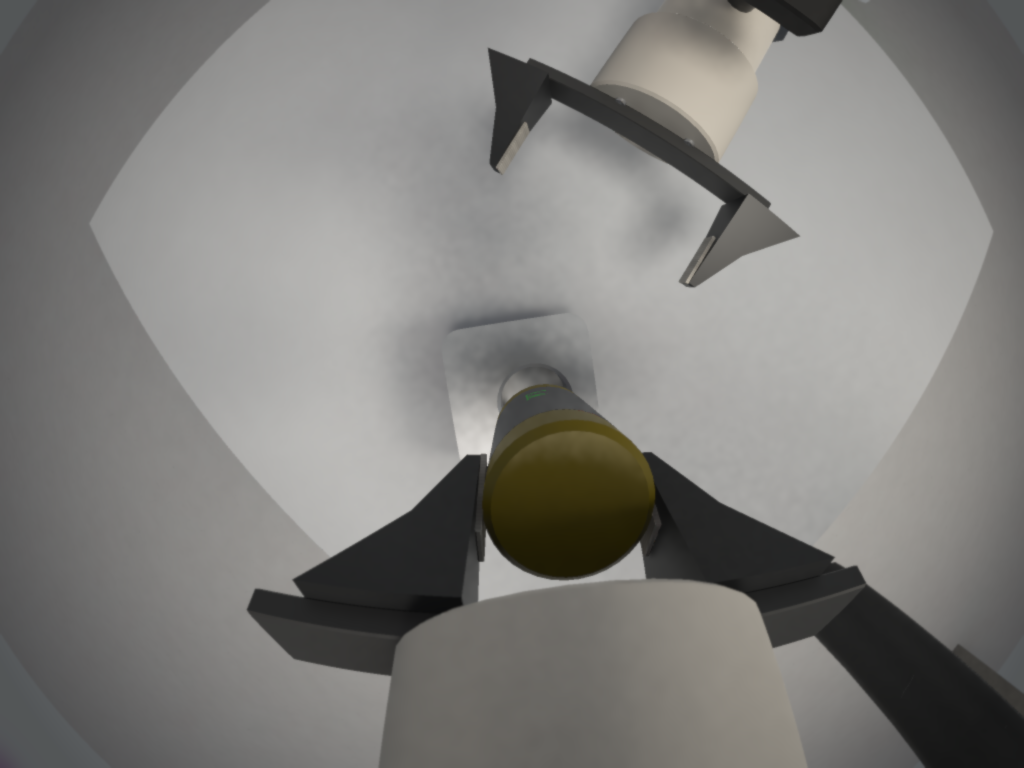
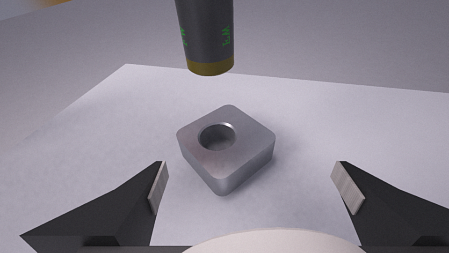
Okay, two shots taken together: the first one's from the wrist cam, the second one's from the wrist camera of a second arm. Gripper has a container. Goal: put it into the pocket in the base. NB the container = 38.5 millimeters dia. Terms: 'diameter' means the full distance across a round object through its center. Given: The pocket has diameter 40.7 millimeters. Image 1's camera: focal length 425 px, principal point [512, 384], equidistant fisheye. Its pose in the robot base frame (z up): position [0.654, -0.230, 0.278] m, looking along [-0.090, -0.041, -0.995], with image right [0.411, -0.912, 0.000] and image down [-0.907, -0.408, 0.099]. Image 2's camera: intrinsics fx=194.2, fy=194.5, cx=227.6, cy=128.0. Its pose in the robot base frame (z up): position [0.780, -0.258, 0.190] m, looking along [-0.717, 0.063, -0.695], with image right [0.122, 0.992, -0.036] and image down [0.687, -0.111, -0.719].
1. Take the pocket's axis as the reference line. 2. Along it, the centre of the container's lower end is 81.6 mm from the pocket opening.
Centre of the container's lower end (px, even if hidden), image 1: [544, 432]
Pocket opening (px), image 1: [535, 401]
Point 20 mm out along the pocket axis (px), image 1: [537, 407]
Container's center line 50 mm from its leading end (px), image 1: [558, 470]
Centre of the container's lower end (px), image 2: [211, 65]
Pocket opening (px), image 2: [217, 135]
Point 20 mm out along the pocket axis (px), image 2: [216, 121]
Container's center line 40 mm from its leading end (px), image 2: [205, 11]
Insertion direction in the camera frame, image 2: [0.04, 0.72, 0.69]
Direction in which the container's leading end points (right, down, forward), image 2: [0.04, 0.72, 0.69]
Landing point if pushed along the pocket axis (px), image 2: [218, 134]
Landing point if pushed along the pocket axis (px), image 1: [534, 402]

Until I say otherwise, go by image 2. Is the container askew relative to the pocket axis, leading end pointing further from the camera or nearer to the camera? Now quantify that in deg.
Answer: 0°
